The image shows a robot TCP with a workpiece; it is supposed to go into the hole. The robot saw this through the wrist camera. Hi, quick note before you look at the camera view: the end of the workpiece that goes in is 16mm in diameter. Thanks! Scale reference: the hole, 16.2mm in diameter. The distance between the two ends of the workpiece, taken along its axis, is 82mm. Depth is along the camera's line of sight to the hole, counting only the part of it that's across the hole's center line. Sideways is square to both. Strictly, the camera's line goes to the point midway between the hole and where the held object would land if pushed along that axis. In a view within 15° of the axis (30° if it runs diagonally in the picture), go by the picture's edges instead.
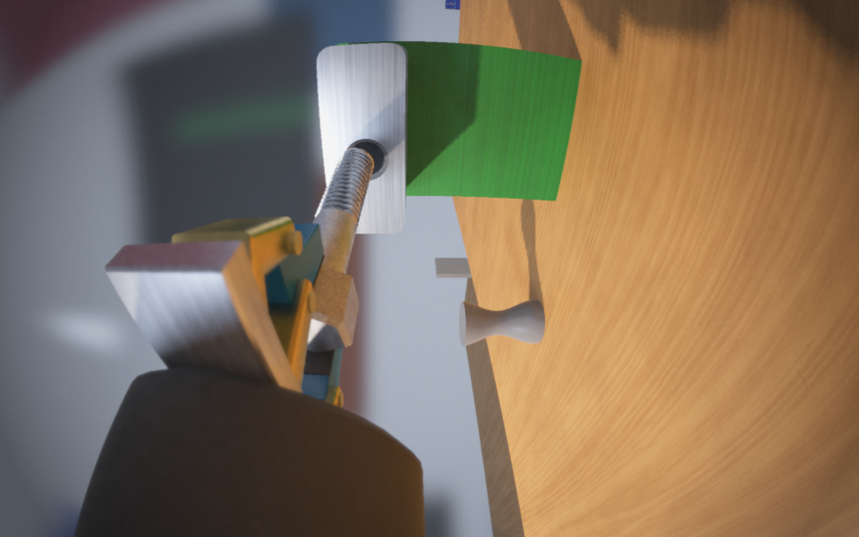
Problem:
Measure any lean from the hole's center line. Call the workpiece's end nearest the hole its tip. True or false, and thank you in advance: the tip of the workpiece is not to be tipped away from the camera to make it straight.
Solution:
False

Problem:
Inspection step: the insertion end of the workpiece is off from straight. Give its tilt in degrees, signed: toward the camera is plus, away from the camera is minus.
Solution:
14.9°

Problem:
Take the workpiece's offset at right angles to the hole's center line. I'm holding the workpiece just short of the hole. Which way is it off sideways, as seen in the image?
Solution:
Left.

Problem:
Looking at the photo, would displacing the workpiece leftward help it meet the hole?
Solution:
No
